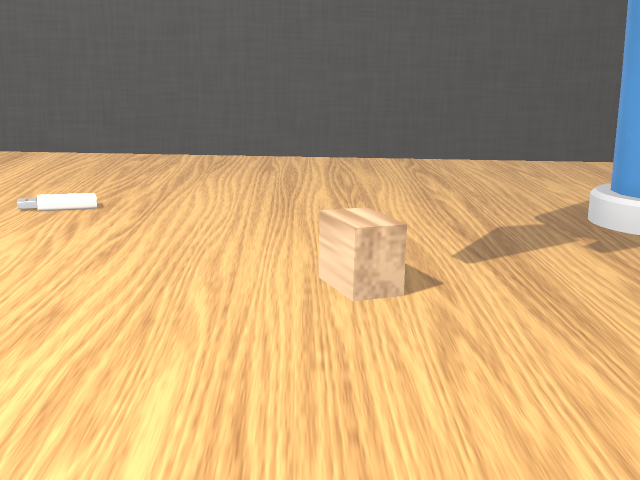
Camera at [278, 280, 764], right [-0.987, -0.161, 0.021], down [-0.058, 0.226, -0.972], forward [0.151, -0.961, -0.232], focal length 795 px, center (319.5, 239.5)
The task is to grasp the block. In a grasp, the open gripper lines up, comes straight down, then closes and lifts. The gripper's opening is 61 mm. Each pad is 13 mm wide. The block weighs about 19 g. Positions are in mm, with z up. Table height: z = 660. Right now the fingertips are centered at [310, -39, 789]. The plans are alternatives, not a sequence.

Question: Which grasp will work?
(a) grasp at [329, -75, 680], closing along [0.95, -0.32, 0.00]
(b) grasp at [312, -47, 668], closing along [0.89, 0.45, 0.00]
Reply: (b)

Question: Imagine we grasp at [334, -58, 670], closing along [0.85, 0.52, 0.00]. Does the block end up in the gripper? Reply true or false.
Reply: false
